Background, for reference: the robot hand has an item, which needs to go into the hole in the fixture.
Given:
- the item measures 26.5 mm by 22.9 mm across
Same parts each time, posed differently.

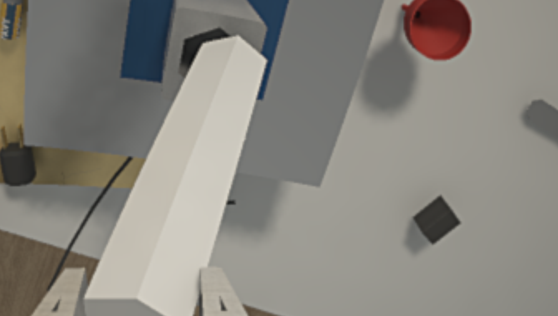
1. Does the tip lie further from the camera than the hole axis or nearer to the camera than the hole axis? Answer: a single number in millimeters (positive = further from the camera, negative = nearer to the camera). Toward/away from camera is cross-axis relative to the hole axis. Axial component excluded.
2.1
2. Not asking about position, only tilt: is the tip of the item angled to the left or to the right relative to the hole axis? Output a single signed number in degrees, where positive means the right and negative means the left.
18.7
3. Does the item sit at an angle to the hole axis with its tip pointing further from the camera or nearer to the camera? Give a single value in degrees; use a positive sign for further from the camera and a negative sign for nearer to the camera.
-9.5
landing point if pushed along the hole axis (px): (230, 62)

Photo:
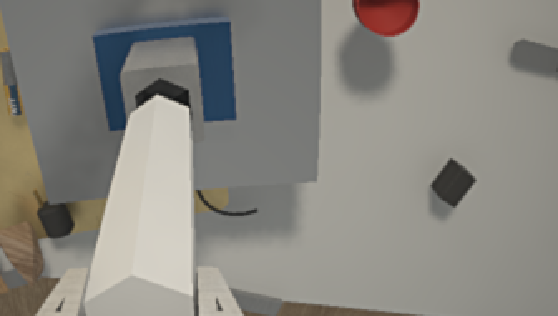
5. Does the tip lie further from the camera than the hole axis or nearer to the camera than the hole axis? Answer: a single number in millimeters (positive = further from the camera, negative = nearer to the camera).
0.2
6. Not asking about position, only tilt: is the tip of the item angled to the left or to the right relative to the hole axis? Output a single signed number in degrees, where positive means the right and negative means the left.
0.4
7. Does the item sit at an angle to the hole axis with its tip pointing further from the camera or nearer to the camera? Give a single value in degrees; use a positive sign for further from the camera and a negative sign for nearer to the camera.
-0.1
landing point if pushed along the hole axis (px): (163, 107)

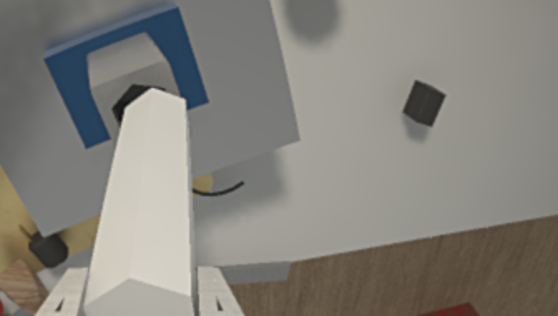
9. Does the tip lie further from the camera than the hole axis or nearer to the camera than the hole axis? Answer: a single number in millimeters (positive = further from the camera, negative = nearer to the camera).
-0.6
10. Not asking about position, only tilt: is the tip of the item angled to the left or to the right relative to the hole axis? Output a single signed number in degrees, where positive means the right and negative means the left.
10.9
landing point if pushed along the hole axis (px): (152, 107)

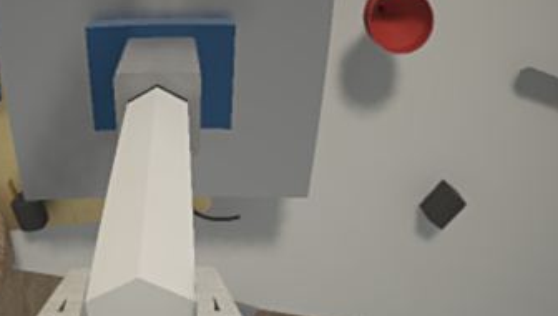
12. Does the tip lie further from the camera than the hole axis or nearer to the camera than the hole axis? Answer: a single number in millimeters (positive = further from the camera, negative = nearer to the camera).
0.0
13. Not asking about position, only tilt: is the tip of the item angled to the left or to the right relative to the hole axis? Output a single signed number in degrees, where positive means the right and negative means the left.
0.0
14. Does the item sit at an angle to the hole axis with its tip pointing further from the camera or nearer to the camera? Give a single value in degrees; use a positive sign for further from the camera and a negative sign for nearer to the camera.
0.0
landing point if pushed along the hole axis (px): (158, 116)

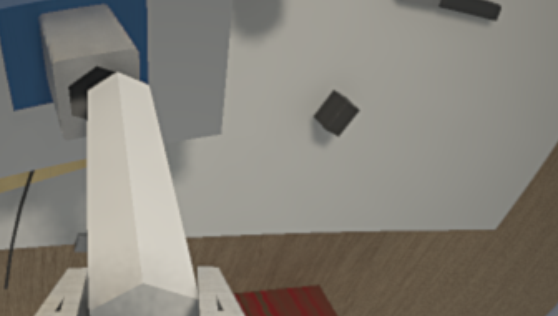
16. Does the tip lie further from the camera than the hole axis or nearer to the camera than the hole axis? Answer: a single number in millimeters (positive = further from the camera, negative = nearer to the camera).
1.8
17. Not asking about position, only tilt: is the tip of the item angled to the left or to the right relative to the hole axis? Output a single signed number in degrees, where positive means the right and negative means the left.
8.1
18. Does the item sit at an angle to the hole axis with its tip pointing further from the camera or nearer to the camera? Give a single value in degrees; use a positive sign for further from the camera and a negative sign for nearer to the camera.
7.9
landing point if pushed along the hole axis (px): (114, 93)

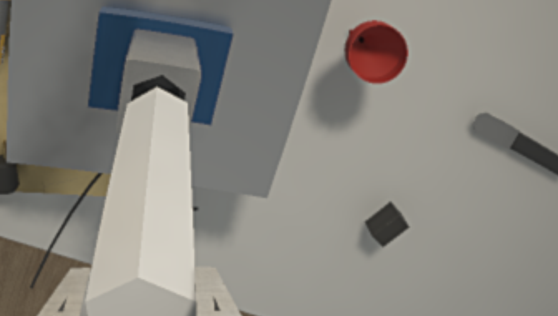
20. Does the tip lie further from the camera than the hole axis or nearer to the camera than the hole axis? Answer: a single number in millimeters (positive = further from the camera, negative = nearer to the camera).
-4.7
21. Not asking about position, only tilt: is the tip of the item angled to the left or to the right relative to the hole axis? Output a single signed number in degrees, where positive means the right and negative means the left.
0.8
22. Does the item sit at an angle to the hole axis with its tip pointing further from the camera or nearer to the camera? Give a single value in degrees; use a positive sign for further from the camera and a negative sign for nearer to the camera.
0.5
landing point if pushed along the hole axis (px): (159, 92)

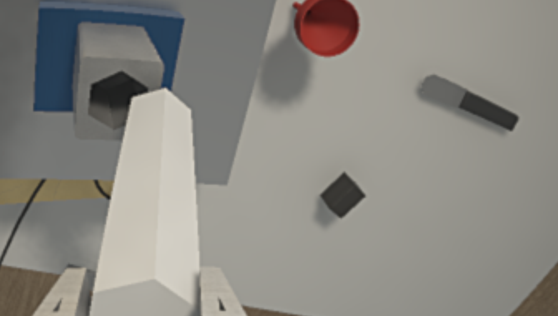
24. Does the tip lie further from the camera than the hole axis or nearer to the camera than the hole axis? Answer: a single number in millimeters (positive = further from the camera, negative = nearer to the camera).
6.5
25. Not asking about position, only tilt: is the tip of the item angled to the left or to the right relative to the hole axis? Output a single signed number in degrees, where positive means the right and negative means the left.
9.9
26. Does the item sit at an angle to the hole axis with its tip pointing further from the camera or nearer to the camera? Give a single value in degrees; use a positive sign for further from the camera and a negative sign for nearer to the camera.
5.0
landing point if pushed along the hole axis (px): (152, 105)

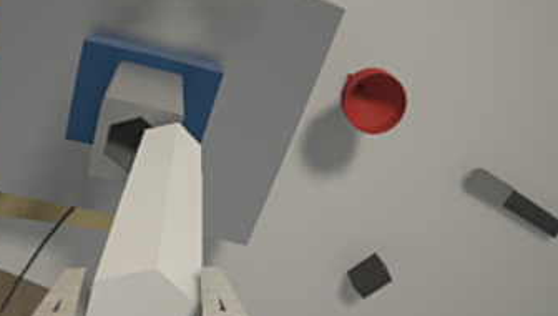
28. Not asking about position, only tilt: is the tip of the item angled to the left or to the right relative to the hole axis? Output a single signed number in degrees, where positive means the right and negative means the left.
2.7
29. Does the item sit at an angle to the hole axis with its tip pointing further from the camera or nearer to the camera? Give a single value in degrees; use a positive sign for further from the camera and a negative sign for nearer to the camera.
6.3
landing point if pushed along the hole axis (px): (169, 146)
